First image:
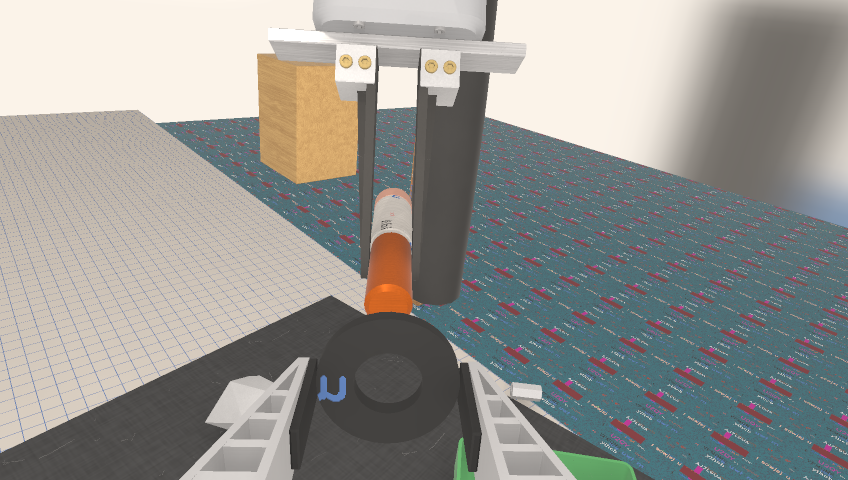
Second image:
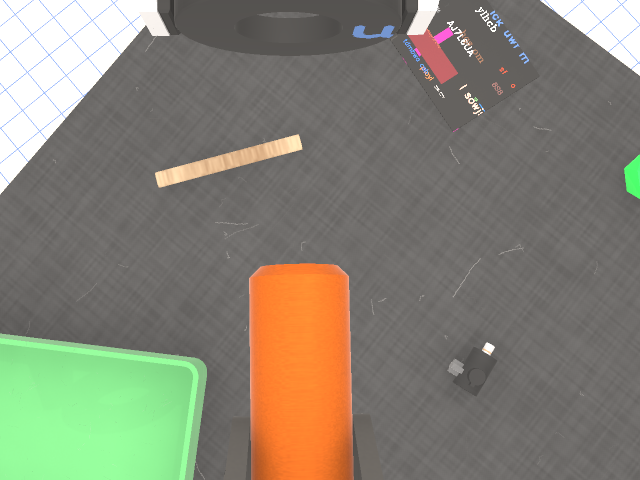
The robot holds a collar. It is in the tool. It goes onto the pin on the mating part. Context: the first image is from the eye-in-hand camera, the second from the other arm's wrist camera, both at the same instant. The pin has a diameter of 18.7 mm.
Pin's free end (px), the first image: [388, 307]
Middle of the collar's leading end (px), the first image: [388, 374]
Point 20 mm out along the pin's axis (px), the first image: [386, 339]
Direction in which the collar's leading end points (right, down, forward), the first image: [-0.04, -0.32, 0.95]
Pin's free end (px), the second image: [298, 266]
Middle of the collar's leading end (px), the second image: [288, 28]
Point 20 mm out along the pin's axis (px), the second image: [297, 162]
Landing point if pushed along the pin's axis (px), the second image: [292, 264]
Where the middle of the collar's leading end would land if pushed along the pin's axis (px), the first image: [391, 296]

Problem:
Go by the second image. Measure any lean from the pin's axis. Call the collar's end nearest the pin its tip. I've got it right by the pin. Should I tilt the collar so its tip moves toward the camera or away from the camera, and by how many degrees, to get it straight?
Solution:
Tip toward the camera, 7°

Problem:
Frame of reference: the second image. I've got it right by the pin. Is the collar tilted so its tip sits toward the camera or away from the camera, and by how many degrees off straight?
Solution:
Tip away from the camera, 7°

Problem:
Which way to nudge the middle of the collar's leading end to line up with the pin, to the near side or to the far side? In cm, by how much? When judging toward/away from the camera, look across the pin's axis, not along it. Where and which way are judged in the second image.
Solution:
0.53 cm to the far side

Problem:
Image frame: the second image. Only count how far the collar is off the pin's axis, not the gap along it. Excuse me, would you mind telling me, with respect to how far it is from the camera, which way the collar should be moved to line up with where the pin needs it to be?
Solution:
Farther from the camera

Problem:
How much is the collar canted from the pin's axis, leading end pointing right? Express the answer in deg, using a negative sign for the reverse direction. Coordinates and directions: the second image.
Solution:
0

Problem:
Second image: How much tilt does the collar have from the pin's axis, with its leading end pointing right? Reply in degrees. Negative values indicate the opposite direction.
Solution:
0
